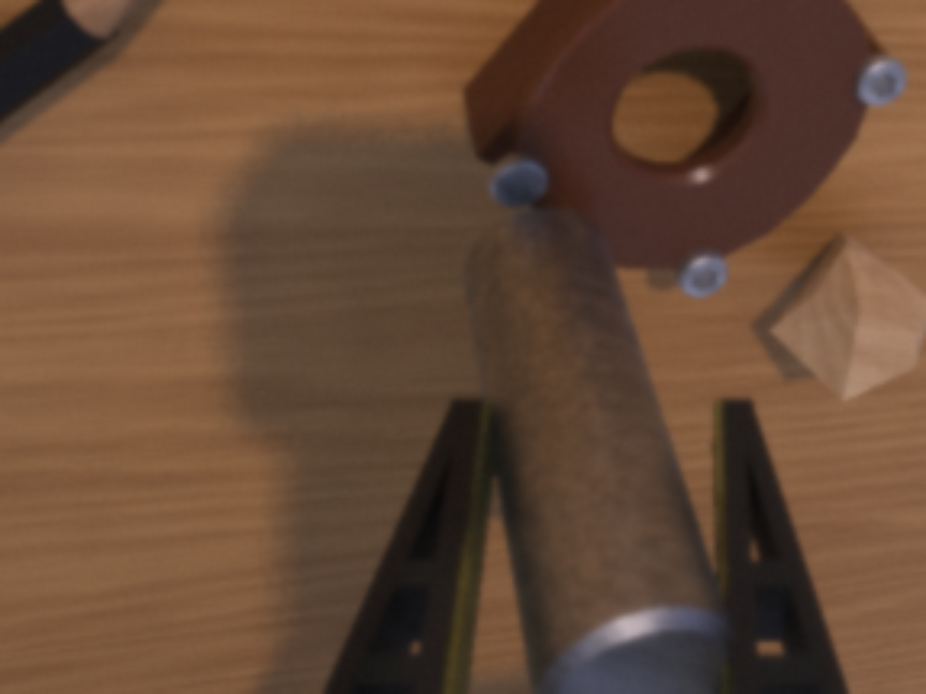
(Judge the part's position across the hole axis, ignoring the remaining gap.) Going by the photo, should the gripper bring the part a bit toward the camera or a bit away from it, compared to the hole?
A bit toward the camera, 8.6 mm.
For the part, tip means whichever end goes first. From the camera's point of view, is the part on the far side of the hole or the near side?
The far side
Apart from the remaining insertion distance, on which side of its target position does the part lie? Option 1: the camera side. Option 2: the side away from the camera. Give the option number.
2
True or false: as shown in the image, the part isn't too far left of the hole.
False
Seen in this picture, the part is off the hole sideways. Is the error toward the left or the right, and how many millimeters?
Toward the left, 21.1 mm
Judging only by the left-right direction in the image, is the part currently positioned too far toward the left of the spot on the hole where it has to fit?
Yes
